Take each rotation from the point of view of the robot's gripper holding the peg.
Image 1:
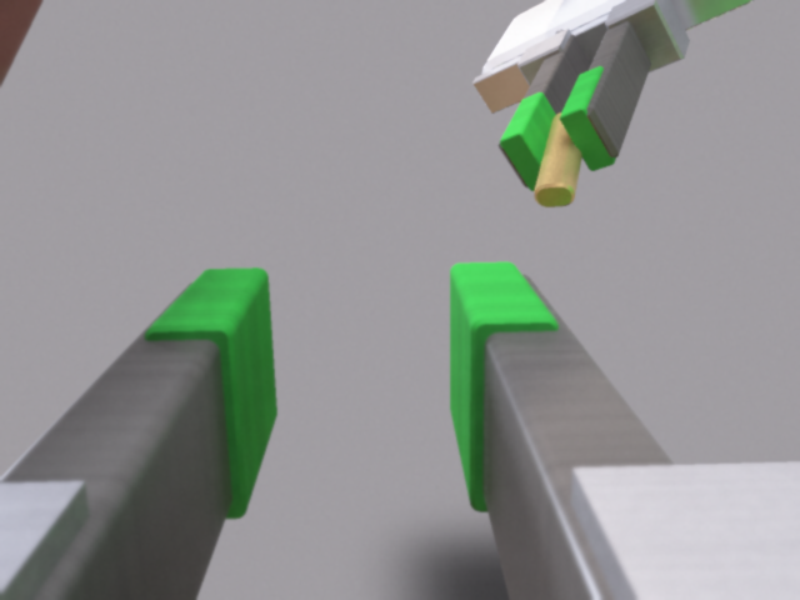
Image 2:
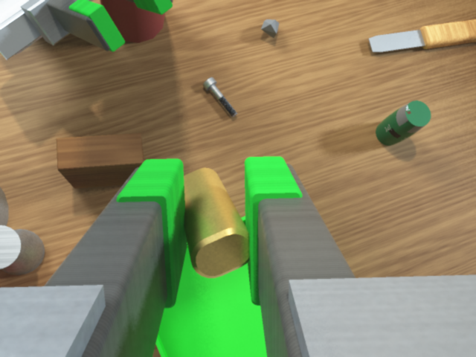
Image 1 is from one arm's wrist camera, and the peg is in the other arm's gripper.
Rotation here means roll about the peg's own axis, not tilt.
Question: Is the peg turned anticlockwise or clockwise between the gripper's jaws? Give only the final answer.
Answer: anticlockwise

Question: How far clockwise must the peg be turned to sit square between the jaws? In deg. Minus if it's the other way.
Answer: 21
